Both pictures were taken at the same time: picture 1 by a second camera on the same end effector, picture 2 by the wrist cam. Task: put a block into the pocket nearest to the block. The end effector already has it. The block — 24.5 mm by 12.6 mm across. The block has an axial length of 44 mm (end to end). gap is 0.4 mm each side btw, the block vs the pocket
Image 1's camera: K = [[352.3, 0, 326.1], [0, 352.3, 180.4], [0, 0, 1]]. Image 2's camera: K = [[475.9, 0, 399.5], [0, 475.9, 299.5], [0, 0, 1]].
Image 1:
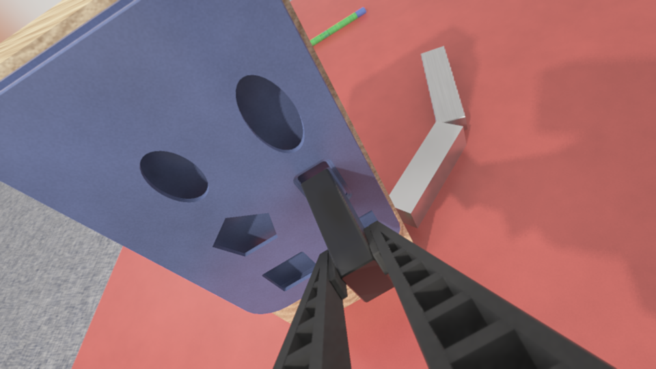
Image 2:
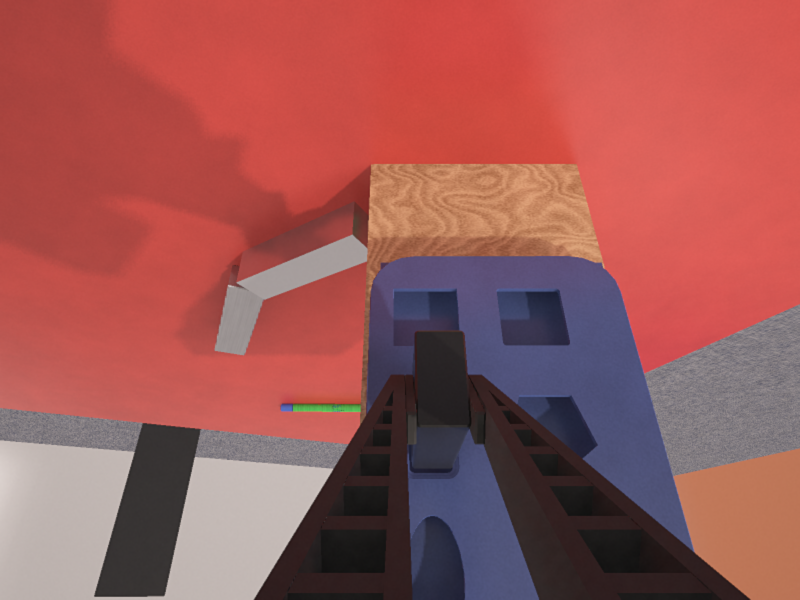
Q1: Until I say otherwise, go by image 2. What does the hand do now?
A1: It's lined up and straight, so push it straight in.
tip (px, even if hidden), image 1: (325, 192)
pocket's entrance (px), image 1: (324, 188)
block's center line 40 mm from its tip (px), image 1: (365, 272)
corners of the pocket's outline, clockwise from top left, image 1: (296, 179), (325, 161), (349, 196), (323, 211)
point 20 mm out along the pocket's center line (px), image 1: (341, 222)
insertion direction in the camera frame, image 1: [-0.33, -0.64, 0.69]
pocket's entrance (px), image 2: (429, 430)
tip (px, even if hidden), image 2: (431, 428)
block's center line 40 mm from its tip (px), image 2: (440, 381)
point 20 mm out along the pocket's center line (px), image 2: (433, 411)
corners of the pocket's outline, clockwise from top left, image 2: (408, 393), (448, 393), (453, 472), (409, 472)
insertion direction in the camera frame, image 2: [0.00, 0.52, 0.86]
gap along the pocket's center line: 2.5 mm
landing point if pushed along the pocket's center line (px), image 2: (430, 430)
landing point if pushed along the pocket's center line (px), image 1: (323, 188)

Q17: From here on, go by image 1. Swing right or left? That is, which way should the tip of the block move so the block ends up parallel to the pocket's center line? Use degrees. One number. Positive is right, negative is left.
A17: 0
